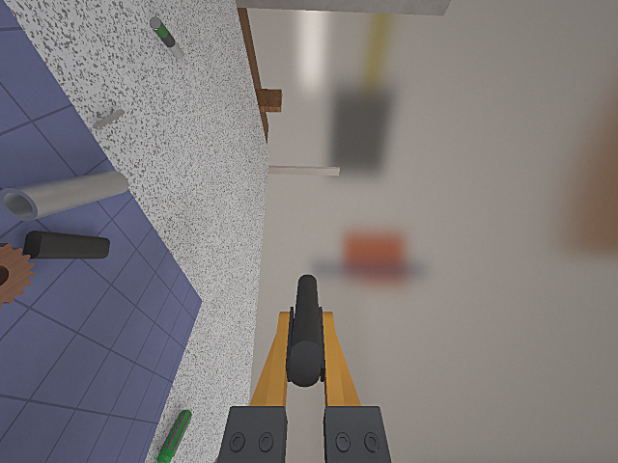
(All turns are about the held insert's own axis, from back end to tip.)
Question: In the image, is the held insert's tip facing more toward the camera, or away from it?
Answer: Away
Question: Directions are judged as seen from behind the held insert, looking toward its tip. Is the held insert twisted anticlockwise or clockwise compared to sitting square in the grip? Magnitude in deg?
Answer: Clockwise, 5°
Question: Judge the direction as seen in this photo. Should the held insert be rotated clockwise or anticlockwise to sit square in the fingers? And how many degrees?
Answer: Anticlockwise, 5°
